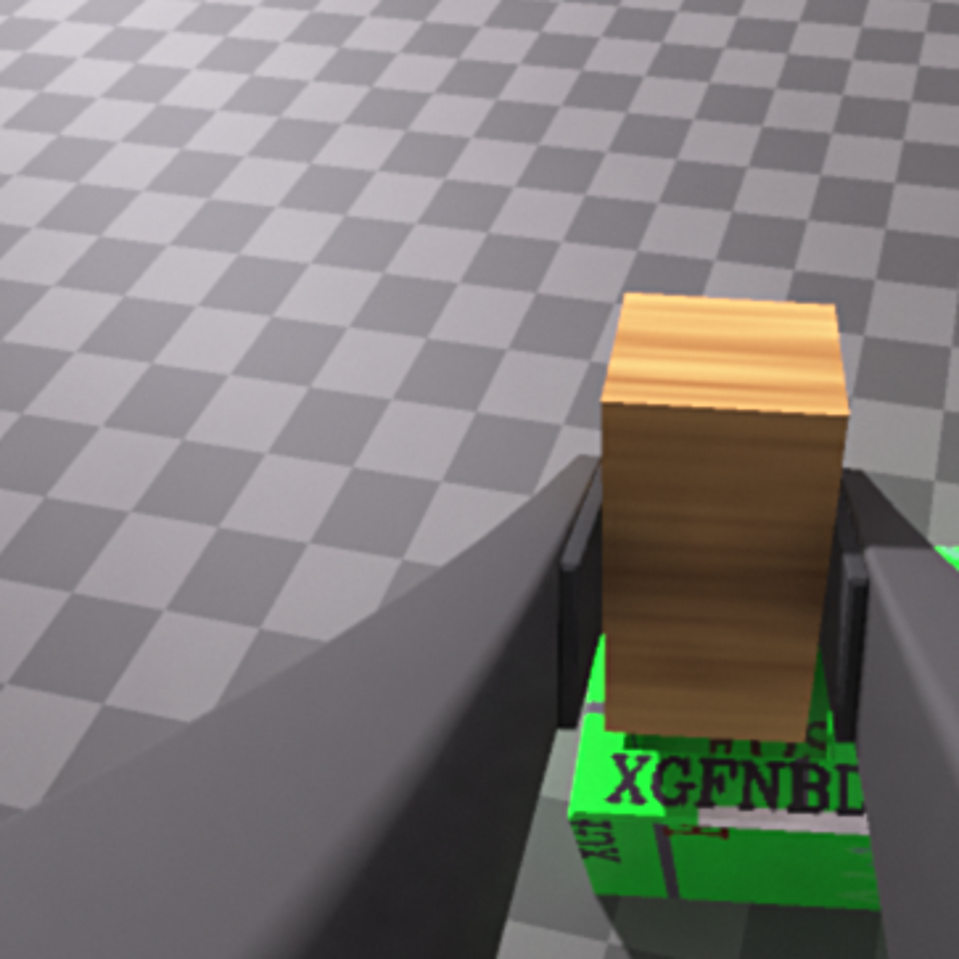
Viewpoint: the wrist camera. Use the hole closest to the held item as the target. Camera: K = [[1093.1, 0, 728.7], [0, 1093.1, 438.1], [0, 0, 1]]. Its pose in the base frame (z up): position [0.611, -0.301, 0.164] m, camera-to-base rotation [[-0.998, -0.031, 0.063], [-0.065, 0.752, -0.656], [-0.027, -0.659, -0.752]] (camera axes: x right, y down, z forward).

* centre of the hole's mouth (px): (733, 661)
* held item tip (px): (707, 665)
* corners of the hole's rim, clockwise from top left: (646, 574), (833, 582), (833, 760), (622, 749)
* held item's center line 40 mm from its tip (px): (723, 414)
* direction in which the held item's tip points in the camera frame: [-0.06, 0.84, 0.54]
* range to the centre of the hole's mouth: 15.6 cm
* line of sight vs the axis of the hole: 30°
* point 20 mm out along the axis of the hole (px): (729, 581)
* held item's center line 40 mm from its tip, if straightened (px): (692, 478)
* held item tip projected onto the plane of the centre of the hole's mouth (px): (709, 681)
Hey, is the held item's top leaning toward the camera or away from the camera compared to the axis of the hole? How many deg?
away, 15°
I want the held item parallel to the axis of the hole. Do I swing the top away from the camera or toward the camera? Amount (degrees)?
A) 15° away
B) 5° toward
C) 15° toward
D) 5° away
C
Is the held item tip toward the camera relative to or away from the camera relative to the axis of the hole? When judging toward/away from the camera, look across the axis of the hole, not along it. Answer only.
toward
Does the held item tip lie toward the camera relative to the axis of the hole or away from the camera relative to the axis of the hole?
toward
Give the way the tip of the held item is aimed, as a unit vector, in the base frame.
[0.06, 0.28, -0.96]
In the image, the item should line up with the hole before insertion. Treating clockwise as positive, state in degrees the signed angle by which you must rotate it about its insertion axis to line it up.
+2°
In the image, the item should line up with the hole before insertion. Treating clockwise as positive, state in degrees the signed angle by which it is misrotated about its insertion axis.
-2°
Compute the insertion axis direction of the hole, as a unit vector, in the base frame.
[0.00, 0.00, -1.00]
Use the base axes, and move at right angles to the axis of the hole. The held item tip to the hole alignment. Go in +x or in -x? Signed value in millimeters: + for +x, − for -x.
-3.2
